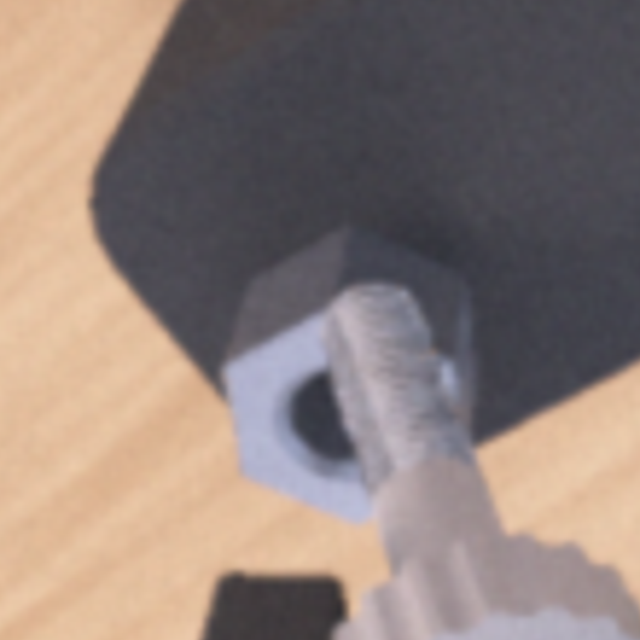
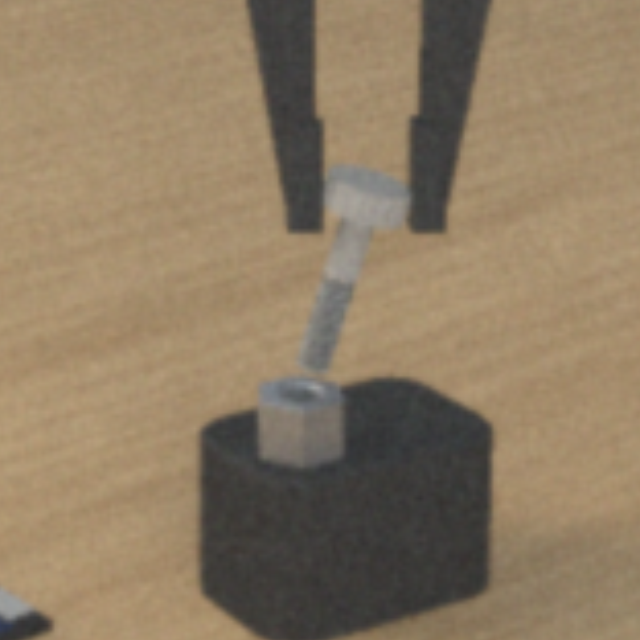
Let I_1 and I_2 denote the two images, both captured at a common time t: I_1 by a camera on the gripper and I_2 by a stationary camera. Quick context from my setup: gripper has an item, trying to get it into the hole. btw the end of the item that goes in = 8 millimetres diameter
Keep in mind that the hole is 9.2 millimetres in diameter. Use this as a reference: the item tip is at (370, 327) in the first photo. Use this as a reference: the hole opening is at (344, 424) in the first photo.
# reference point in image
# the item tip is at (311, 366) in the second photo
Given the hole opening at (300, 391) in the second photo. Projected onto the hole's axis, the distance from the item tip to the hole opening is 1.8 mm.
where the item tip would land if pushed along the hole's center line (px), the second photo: (311, 374)
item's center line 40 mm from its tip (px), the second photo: (362, 207)
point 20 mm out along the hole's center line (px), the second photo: (300, 308)
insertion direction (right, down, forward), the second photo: [0.04, 0.95, 0.30]
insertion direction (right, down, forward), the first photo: [0.04, -0.33, 0.94]
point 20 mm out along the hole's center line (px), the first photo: (311, 582)
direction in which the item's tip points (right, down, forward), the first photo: [-0.24, -0.32, 0.92]
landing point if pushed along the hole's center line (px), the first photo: (373, 315)
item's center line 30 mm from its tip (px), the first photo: (454, 568)

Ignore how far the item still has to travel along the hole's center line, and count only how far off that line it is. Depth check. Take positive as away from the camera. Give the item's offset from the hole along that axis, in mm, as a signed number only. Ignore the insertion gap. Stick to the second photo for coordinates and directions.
+10

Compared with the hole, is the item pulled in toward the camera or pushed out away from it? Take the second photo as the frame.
Pushed out

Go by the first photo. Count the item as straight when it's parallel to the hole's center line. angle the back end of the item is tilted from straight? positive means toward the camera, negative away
+3°

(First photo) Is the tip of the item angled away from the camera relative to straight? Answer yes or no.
yes
